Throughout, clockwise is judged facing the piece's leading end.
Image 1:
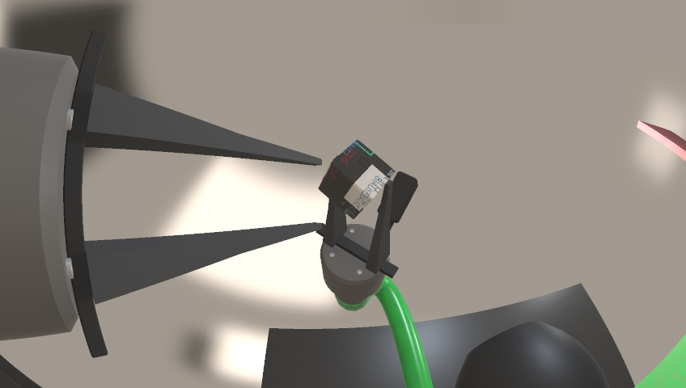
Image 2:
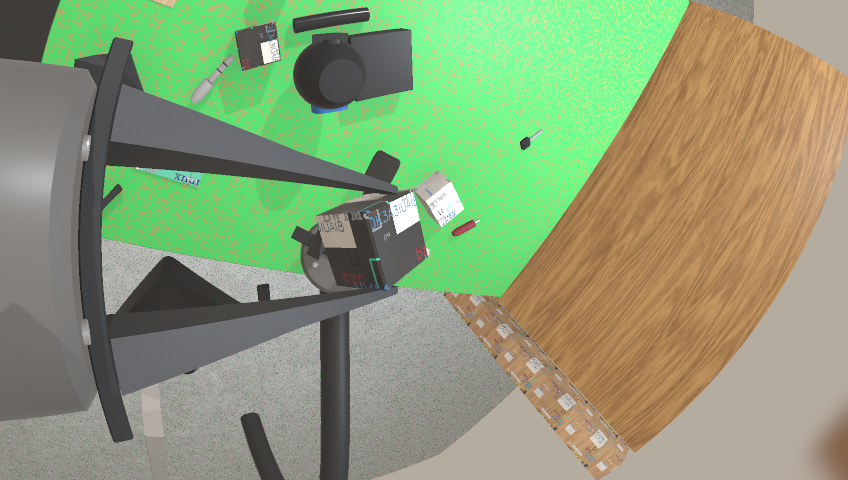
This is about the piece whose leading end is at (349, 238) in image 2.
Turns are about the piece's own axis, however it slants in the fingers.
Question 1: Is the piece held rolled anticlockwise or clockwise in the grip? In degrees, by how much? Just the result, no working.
clockwise, 21.7°
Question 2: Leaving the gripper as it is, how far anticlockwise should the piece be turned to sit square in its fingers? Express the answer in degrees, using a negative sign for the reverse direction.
21.7
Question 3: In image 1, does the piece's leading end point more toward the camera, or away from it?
toward
